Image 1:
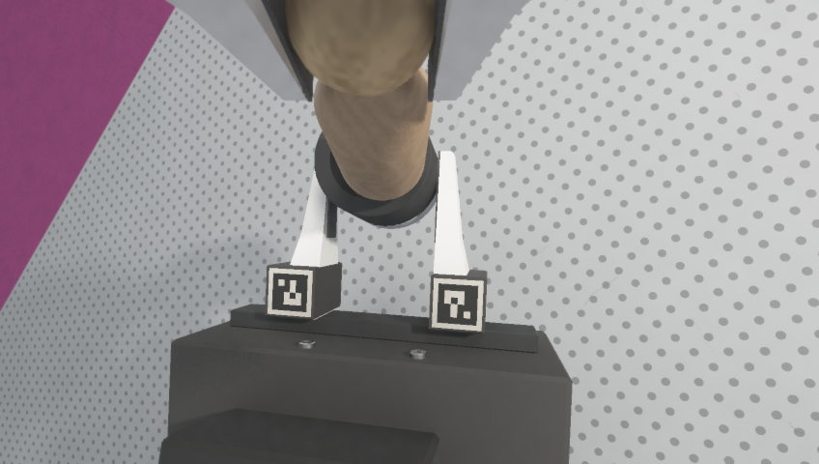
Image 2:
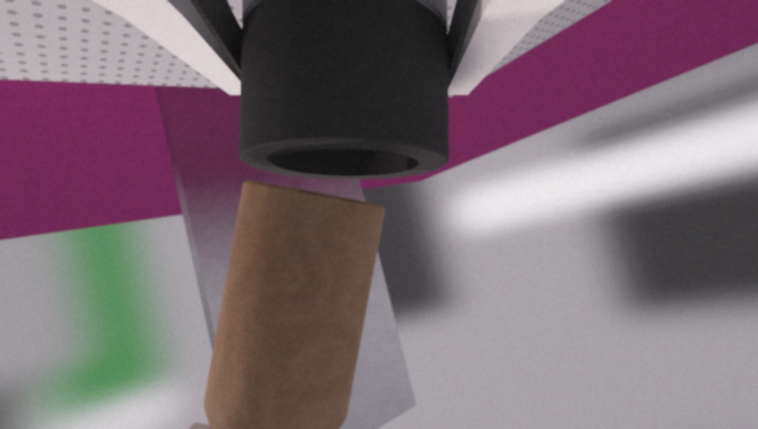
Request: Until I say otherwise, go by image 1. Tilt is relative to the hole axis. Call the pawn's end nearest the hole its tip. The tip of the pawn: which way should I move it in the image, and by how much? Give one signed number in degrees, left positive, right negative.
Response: -11°

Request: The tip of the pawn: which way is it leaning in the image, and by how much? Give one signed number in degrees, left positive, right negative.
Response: 11°

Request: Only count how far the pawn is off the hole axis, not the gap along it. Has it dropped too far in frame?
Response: Yes

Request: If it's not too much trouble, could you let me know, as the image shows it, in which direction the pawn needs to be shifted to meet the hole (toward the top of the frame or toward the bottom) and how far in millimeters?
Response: Toward the top of the frame, 2.8 mm

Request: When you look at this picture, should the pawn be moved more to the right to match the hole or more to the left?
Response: left

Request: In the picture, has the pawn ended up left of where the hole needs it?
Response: No

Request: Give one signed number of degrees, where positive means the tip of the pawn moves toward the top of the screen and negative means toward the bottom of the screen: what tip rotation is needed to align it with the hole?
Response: 3

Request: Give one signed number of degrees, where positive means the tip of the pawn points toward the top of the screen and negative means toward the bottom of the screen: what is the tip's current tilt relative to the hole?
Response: -3

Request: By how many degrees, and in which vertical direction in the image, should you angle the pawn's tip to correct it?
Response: 3° up
